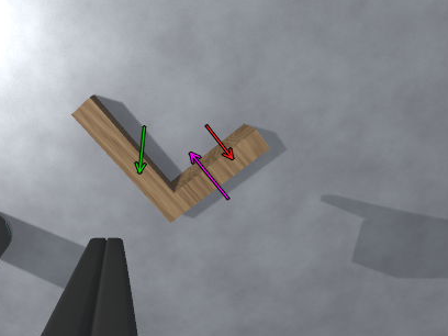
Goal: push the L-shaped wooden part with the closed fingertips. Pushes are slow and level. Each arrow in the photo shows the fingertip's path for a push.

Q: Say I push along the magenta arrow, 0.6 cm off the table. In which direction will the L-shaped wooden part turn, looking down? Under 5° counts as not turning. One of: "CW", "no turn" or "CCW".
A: CCW
